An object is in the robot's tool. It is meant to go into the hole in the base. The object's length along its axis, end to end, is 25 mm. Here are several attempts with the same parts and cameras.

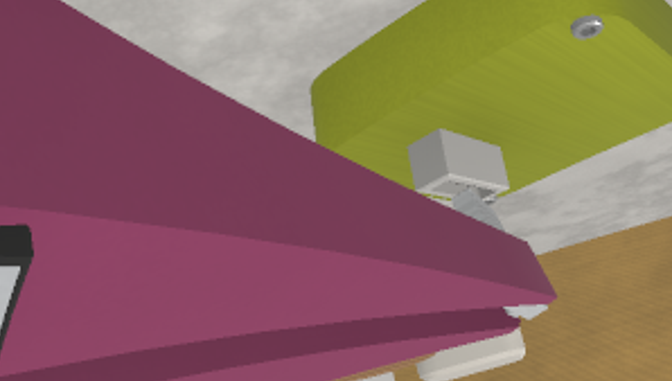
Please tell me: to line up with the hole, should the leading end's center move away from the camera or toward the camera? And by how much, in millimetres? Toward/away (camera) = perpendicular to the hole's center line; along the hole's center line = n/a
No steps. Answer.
Toward, 2 mm
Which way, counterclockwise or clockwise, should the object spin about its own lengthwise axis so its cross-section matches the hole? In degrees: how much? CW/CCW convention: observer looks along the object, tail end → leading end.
Counterclockwise, 19.3 degrees
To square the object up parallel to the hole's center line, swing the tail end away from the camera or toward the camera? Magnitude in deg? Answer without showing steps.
Away, 8.0 degrees
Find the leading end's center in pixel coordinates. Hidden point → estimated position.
(473, 204)
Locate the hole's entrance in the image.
(464, 190)
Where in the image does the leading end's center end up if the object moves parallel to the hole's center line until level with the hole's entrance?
(470, 192)

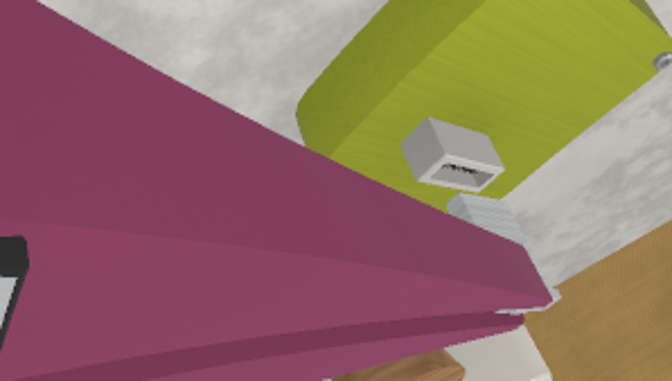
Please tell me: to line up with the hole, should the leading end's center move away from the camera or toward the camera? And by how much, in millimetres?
0 mm
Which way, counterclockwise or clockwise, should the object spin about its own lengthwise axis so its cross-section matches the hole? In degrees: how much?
0.0 degrees
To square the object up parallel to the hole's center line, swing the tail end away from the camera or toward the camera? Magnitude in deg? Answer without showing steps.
0.0 degrees
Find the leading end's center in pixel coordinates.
(476, 202)
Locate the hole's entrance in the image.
(463, 176)
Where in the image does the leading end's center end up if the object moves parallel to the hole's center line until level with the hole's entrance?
(463, 176)
